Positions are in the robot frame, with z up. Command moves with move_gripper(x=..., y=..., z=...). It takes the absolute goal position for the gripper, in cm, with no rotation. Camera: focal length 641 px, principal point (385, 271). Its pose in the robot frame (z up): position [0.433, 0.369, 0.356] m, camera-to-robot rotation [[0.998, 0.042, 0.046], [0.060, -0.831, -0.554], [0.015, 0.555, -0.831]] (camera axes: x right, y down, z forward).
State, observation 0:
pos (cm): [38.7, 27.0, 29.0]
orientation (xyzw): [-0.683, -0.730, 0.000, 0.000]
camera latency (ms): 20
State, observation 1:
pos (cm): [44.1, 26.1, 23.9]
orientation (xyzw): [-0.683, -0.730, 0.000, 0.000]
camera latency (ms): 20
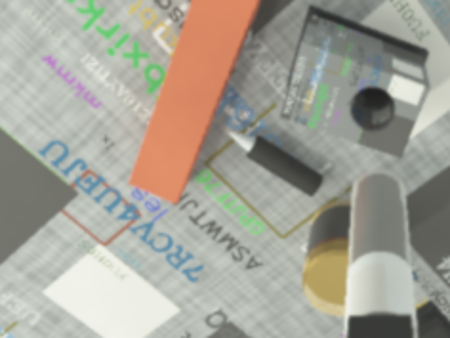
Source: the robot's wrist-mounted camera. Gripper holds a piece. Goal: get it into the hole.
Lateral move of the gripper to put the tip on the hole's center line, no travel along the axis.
move_gripper(x=43.9, y=26.1, z=23.9)
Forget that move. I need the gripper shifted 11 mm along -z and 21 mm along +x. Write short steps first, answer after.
Now at [44.1, 26.1, 23.9]
Move by [2.1, 0.0, -1.1]
x: 44.1 + 2.1 = 46.2
y: 26.1 + 0.0 = 26.1
z: 23.9 - 1.1 = 22.8
Answer: move_gripper(x=46.2, y=26.1, z=22.8)
